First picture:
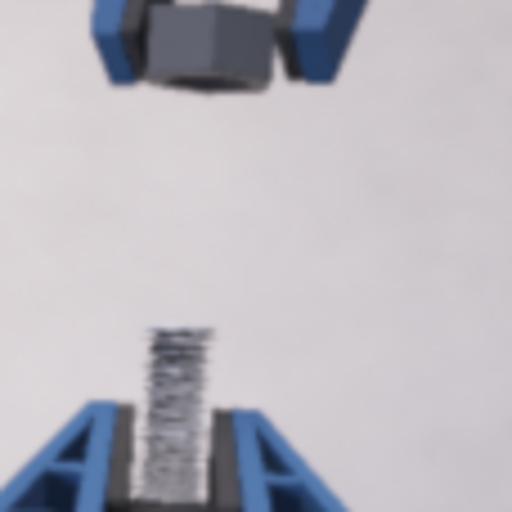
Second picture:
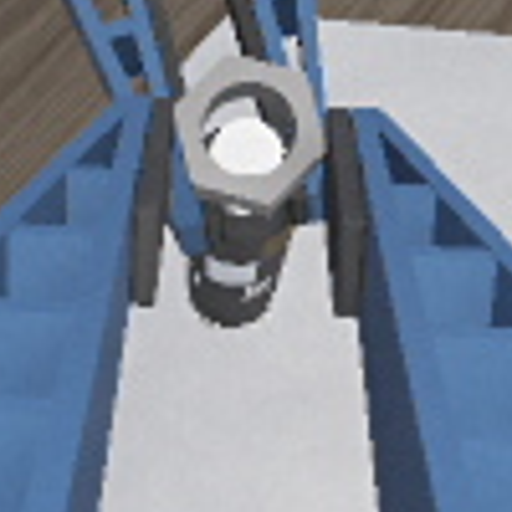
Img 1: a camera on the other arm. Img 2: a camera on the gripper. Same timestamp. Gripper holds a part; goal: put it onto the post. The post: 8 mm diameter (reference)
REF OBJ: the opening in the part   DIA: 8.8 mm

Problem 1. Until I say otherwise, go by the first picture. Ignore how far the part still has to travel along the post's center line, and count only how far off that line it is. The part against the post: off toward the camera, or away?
away

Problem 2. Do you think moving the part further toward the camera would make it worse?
No
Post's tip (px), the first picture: [179, 325]
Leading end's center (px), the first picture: [208, 84]
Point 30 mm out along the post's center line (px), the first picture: [198, 25]
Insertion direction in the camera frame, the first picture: [-0.06, 0.99, 0.12]
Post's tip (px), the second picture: [246, 152]
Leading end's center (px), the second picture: [247, 143]
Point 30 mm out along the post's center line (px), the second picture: [254, 89]
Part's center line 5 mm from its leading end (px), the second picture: [248, 132]
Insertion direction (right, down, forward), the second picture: [0.04, 0.14, 0.99]
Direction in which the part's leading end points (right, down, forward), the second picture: [0.04, 0.14, 0.99]
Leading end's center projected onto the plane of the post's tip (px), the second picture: [242, 189]
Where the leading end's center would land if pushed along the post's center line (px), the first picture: [193, 327]

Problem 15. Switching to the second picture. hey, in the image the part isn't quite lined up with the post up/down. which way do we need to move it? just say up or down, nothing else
up

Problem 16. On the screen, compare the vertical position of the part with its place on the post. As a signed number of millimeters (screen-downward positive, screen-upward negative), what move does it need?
-4.1 mm
